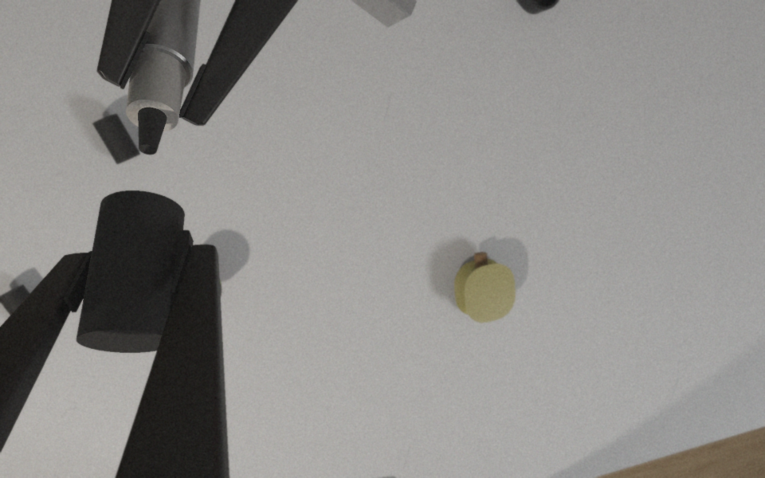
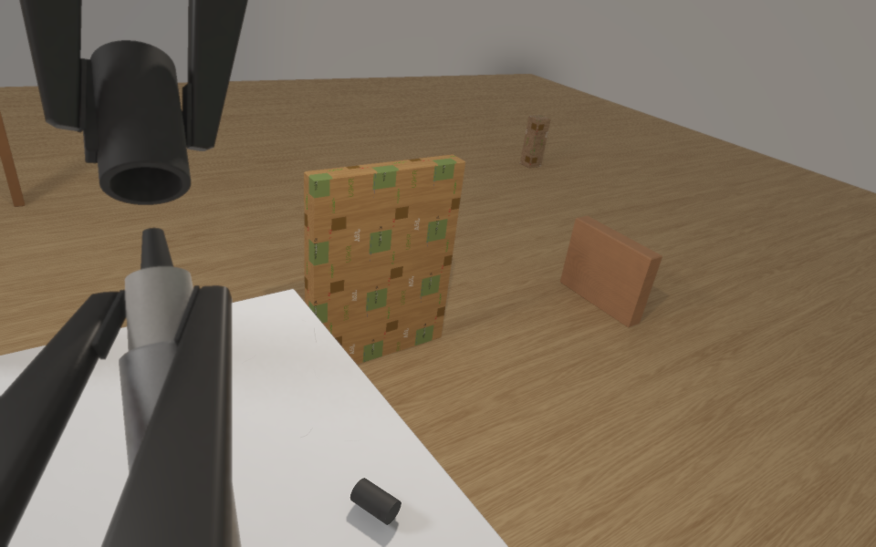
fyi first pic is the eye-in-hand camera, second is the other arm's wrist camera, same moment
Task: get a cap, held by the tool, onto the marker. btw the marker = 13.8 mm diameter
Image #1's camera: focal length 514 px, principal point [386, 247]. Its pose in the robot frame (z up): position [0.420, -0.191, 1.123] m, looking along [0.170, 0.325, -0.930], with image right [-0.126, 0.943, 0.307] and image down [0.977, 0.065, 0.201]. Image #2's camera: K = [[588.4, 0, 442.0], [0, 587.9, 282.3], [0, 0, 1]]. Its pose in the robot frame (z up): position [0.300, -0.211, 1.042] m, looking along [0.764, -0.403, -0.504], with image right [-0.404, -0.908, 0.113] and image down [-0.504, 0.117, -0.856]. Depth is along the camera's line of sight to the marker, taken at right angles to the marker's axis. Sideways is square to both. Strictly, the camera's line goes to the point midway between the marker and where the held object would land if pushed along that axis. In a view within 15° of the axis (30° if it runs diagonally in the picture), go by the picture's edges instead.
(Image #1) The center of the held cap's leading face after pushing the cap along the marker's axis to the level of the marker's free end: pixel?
[150, 162]

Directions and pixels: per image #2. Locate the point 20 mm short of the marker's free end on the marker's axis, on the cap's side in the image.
[143, 150]

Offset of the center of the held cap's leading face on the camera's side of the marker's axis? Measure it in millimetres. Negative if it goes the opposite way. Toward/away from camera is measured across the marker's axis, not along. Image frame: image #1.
-5.1

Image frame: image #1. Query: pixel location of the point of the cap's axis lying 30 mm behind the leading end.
[127, 328]

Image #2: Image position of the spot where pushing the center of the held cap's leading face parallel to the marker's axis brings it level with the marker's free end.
[153, 242]

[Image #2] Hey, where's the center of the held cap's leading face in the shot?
[146, 185]

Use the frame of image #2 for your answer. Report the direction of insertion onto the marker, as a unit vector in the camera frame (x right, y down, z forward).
[0.25, 0.93, -0.28]

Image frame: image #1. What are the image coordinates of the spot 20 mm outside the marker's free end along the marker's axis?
[137, 219]

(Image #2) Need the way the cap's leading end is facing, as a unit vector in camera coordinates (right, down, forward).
[0.25, 0.92, -0.31]

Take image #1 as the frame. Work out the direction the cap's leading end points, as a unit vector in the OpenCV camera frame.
[-0.08, -0.90, 0.42]

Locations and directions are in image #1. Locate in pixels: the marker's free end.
[147, 149]

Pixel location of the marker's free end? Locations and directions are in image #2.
[153, 231]

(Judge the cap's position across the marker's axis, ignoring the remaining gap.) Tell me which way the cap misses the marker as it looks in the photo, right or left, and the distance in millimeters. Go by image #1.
Right, 1.0 millimeters

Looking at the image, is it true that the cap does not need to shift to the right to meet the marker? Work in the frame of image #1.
Yes

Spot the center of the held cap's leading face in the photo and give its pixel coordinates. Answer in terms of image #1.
[144, 209]

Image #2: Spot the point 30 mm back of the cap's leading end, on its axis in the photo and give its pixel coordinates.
[135, 78]
